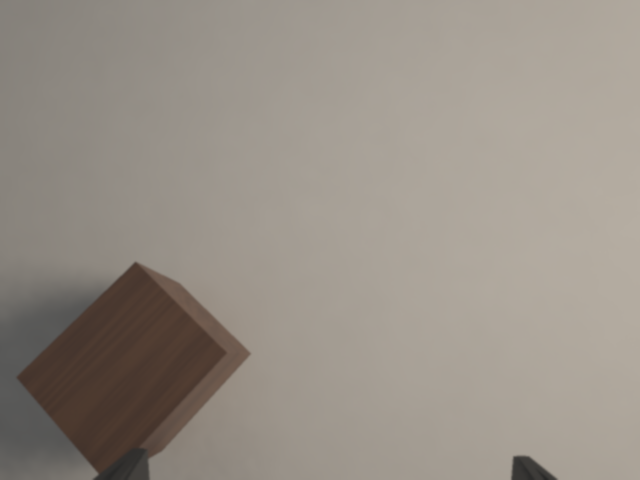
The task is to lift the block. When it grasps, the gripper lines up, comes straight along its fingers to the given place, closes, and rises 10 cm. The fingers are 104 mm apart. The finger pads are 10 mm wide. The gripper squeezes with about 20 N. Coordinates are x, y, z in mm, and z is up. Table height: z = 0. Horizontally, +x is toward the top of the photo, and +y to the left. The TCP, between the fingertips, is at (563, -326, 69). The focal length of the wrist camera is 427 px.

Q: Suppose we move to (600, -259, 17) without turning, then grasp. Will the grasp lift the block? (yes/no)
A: yes

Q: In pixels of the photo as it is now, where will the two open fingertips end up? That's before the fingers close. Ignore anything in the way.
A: (54, 339) and (292, 342)

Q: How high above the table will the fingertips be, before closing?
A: 17 mm
